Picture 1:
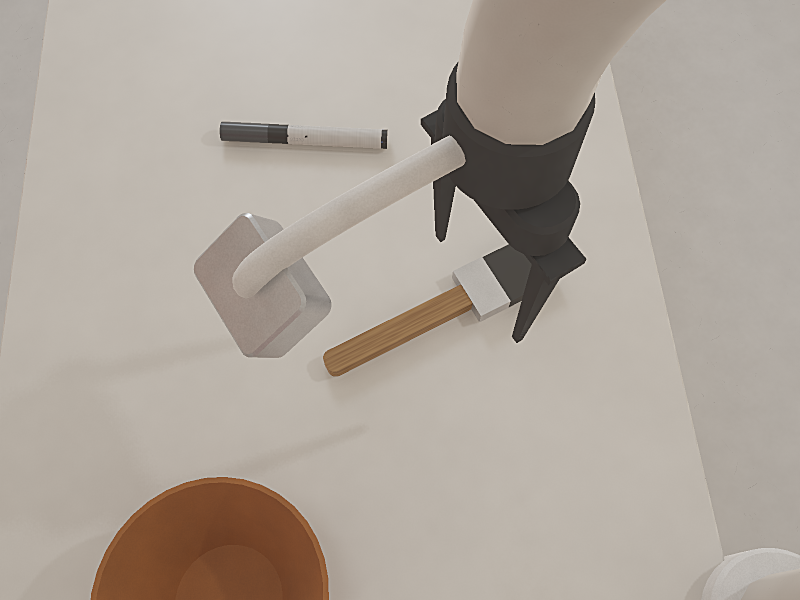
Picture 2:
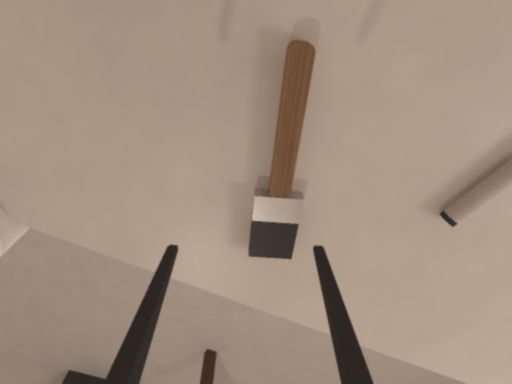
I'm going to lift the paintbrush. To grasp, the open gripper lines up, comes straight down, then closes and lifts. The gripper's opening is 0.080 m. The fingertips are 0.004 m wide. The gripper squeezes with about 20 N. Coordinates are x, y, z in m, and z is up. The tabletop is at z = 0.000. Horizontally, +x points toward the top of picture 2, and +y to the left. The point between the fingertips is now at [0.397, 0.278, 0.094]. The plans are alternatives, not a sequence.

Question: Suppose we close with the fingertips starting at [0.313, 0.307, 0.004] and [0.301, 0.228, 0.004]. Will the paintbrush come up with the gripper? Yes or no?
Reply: No

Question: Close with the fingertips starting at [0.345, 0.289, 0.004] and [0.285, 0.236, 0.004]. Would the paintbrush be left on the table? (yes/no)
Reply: yes

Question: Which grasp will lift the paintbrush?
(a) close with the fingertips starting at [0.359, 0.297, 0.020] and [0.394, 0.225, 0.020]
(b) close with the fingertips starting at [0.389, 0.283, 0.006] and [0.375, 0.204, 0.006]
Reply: (b)
